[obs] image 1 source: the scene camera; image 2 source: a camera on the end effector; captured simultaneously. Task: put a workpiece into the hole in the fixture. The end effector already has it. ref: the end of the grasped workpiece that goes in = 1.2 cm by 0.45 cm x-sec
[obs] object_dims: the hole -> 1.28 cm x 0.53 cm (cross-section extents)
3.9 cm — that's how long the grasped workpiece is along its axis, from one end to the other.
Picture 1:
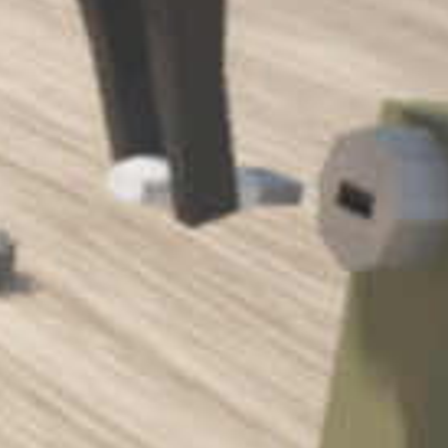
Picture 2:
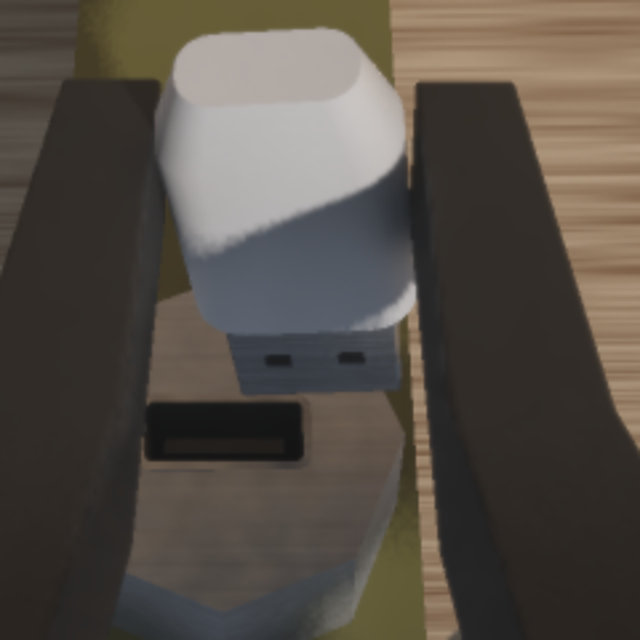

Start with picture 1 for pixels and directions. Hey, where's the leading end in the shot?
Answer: [285, 186]
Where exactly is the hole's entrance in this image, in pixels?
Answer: [355, 200]
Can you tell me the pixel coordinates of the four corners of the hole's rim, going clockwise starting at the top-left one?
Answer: [340, 178], [376, 195], [371, 222], [335, 204]
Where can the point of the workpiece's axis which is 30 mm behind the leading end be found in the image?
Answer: [161, 185]
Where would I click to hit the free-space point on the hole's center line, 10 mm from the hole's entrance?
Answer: [312, 199]
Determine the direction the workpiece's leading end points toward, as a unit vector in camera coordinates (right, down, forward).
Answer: [0.82, -0.06, 0.57]
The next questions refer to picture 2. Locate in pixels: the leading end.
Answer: [321, 367]
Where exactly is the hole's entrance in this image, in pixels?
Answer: [223, 431]
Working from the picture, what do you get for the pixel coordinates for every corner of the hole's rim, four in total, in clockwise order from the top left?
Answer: [146, 401], [302, 401], [303, 461], [143, 462]
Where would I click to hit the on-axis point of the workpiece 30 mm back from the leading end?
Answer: [281, 147]
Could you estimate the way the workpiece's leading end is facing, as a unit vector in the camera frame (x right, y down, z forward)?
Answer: [0.12, 0.61, 0.78]
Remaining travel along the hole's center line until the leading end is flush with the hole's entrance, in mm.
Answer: 12 mm
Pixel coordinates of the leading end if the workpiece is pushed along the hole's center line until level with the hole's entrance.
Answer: [318, 435]
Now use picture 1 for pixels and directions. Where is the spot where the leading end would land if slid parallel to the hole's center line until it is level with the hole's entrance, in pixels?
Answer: [334, 188]
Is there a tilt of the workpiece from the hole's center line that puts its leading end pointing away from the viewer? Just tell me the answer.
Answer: yes
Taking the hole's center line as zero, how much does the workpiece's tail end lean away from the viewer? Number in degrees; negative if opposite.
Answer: -6
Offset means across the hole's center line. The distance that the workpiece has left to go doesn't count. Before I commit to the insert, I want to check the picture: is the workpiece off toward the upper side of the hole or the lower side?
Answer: It's off toward the upper side in the picture.
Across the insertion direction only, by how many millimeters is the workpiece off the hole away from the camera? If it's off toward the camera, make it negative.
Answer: +7 mm
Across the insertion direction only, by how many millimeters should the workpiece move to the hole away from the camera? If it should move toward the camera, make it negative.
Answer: -7 mm
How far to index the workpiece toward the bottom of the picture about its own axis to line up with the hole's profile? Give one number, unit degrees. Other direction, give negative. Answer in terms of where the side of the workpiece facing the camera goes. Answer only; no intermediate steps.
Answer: -1
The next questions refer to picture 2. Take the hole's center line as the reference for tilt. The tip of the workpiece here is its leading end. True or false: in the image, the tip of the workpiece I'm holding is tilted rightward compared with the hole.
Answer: True
